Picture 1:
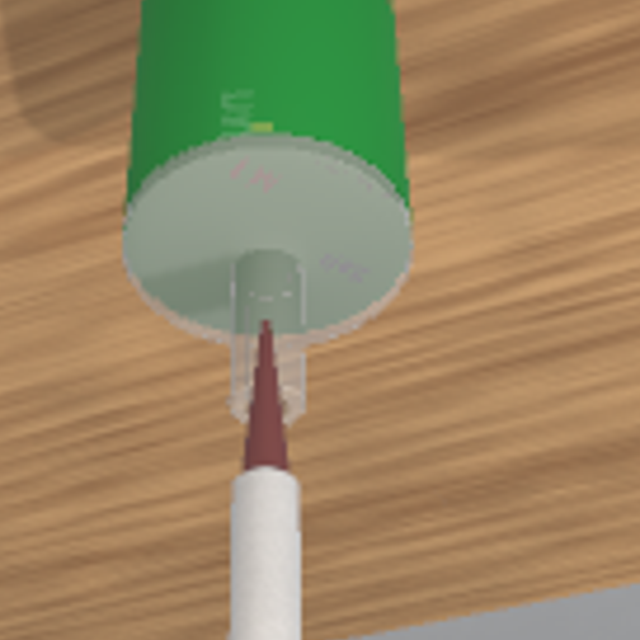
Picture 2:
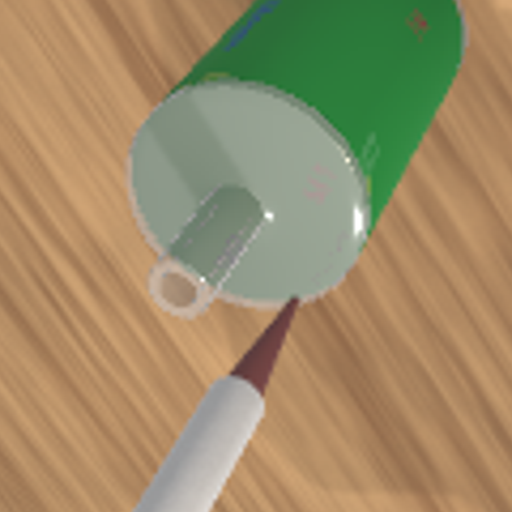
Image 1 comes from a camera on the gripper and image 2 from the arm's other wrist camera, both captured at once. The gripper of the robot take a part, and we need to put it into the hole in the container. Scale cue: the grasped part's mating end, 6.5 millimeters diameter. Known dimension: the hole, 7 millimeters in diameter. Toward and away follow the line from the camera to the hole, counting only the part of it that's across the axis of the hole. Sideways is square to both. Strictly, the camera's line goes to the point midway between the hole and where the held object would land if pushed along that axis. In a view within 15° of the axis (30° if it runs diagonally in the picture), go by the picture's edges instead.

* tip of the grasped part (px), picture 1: (265, 322)
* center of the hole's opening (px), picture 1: (267, 407)
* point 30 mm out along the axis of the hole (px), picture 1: (267, 578)
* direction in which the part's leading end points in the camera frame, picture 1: [0.00, -0.80, 0.60]
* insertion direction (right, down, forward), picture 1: [0.00, -0.80, 0.60]
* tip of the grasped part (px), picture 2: (295, 299)
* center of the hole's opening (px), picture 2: (177, 290)
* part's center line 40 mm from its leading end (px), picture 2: (205, 452)
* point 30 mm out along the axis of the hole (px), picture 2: (103, 393)
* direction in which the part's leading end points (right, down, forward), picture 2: [0.42, -0.50, 0.76]
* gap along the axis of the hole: 2.1 mm
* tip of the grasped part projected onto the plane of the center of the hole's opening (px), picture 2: (299, 292)
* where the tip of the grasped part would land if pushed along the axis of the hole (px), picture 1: (265, 311)
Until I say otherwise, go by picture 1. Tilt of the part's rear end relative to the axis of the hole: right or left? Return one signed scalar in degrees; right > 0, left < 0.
0
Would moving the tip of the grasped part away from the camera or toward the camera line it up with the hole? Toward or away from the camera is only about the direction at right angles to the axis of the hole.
away
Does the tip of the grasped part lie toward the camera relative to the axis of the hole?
yes
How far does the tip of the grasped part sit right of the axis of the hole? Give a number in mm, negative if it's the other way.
-0.2
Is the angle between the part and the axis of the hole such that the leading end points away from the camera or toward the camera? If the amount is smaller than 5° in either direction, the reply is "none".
none
